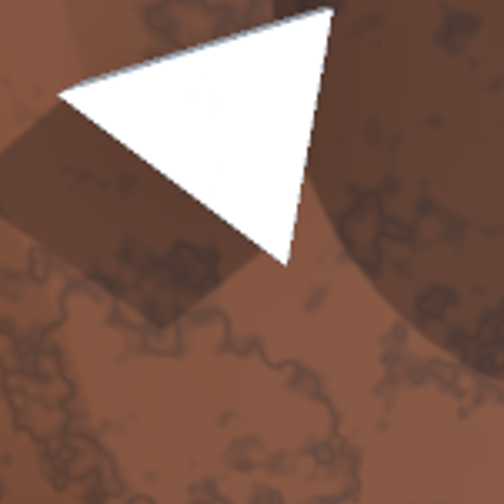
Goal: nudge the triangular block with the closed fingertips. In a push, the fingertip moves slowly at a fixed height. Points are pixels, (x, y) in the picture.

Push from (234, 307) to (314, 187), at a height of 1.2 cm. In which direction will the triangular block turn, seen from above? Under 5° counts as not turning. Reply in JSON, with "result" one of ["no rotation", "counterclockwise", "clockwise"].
{"result": "counterclockwise"}
